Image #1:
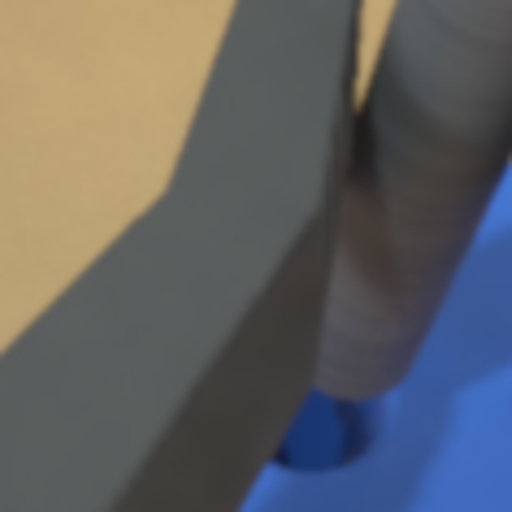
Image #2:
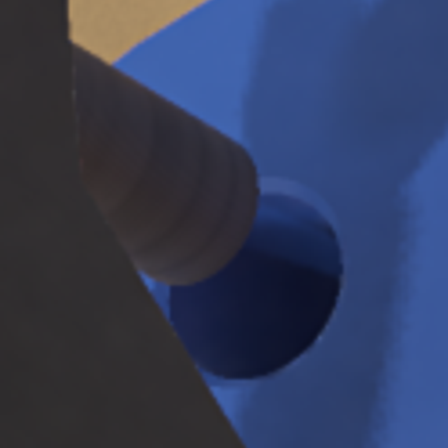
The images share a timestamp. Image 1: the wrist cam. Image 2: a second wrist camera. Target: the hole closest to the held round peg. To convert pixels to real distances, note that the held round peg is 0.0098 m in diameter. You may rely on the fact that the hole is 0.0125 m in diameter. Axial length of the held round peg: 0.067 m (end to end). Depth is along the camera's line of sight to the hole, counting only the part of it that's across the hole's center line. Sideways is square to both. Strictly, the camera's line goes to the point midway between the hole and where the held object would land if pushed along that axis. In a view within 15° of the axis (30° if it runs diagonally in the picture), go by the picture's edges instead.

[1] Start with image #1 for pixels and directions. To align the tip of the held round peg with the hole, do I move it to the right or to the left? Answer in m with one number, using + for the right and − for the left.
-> -0.0007
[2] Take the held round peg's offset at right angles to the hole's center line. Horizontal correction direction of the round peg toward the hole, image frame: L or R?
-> L
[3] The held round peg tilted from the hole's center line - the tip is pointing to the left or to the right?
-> Right
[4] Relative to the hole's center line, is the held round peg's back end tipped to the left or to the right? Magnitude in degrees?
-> Left, 4°
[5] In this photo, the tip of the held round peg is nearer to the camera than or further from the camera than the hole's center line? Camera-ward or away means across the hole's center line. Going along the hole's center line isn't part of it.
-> Further
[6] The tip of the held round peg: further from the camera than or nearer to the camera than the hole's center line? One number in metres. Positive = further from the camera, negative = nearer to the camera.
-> 0.0016
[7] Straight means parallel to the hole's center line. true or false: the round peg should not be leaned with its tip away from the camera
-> true
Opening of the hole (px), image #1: (309, 391)
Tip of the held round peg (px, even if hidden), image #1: (349, 344)
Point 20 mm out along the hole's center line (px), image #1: (375, 281)
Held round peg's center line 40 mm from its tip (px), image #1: (464, 61)
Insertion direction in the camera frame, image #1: [-0.29, 0.49, 0.82]
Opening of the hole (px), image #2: (246, 280)
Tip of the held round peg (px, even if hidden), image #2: (203, 215)
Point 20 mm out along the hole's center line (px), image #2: (63, 155)
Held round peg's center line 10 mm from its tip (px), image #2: (100, 156)
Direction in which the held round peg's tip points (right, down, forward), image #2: [0.71, 0.40, 0.59]
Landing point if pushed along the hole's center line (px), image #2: (262, 256)
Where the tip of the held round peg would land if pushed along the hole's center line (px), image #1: (328, 379)
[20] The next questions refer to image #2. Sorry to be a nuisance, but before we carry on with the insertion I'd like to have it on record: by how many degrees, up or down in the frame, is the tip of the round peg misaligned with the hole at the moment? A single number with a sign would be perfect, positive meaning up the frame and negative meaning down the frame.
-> +4°
